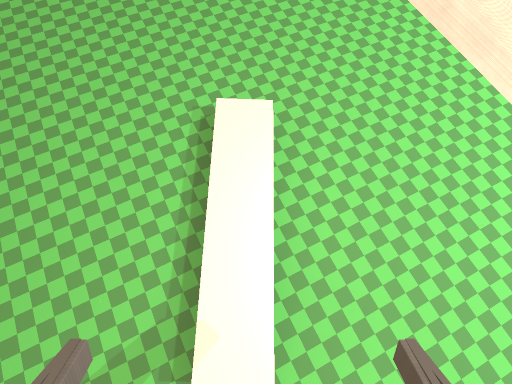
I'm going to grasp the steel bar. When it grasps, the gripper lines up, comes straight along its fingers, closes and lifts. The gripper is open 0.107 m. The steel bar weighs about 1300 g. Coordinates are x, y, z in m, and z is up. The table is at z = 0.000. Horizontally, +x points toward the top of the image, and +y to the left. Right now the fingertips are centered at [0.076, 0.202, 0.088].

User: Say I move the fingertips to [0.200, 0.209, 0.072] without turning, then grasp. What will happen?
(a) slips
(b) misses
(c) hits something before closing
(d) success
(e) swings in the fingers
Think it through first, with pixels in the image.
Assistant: Open fingertips: [140, 92] and [331, 97]
Their height above the table: 0.072 m
Way in: clear.
Between the pads: nothing. They close 0.070 m to the side of it.
Answer: b

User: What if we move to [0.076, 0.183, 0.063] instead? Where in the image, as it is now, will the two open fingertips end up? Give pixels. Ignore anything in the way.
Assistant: [164, 341] and [410, 341]
